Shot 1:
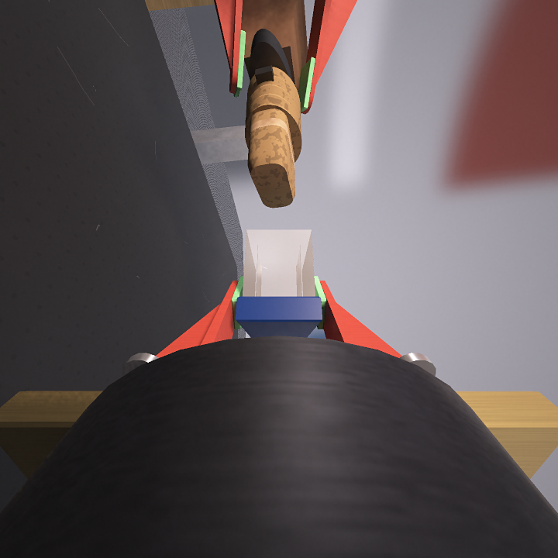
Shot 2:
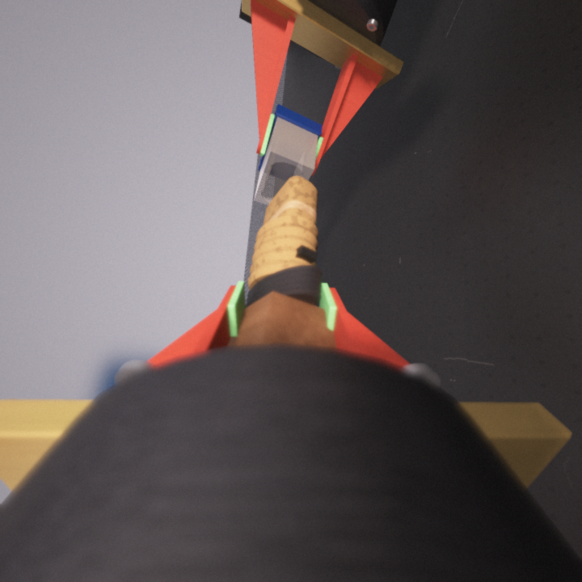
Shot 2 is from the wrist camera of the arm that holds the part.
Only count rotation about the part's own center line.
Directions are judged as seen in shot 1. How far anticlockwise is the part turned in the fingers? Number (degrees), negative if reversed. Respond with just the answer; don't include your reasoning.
31
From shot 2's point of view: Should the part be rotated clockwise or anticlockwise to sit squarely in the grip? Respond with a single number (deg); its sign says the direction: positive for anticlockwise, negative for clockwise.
31
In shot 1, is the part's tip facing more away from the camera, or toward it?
Toward
